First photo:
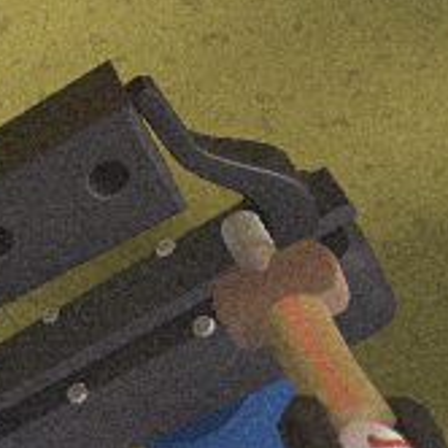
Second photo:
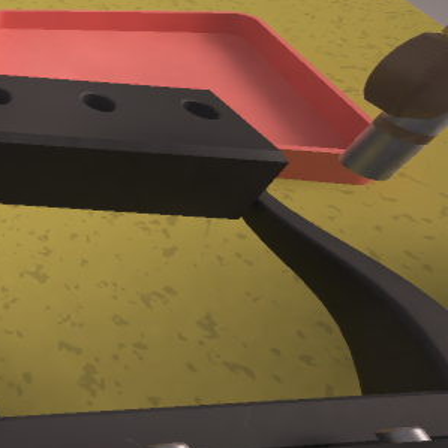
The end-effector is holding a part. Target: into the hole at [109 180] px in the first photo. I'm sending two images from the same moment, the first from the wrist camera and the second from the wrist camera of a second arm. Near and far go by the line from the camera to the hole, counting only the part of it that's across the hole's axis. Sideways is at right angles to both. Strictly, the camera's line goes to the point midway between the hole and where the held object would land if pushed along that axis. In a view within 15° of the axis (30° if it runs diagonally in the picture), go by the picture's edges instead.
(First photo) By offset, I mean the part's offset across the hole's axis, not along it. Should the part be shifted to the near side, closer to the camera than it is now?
Yes
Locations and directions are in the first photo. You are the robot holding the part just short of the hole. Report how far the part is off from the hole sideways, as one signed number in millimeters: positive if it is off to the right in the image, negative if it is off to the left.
+16.3 mm
